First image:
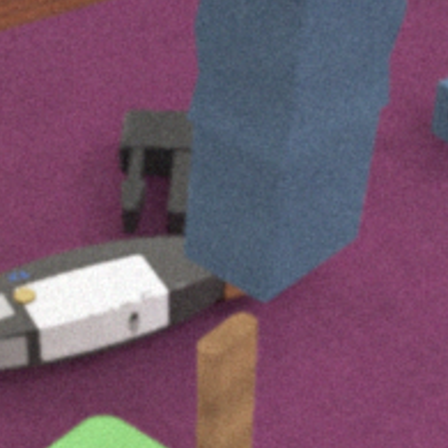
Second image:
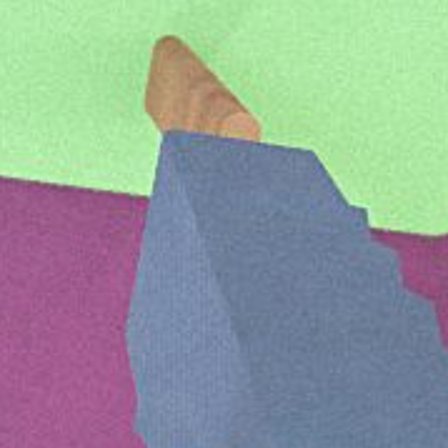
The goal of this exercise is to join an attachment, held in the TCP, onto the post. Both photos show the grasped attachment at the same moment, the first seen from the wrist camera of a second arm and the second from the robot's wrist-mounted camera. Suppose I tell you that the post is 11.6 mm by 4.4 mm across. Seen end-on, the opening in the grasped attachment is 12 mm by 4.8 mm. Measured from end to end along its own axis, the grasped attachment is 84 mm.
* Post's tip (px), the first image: [228, 333]
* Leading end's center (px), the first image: [271, 246]
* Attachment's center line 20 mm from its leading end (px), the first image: [287, 128]
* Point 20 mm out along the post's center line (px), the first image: [231, 224]
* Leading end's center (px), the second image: [220, 247]
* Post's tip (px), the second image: [234, 165]
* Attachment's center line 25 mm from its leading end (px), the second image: [250, 327]
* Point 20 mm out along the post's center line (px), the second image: [271, 211]
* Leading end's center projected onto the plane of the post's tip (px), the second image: [197, 212]
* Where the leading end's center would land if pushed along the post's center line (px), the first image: [267, 324]
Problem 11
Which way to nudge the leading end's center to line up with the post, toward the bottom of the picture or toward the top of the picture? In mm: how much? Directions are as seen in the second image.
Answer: Up, 5.2 mm
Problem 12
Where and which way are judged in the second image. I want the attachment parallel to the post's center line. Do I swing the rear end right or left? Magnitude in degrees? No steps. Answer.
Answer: Right, 3.4 deg
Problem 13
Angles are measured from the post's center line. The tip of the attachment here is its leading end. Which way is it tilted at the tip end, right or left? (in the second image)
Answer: right
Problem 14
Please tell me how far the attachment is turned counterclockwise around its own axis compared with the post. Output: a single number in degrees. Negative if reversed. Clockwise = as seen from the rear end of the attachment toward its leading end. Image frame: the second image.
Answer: -0.2
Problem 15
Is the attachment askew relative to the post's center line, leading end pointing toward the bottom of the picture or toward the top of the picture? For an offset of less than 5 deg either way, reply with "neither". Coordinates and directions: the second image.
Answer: neither
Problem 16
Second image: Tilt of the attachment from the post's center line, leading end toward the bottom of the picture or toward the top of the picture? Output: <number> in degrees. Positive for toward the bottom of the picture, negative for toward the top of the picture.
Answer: -1.1
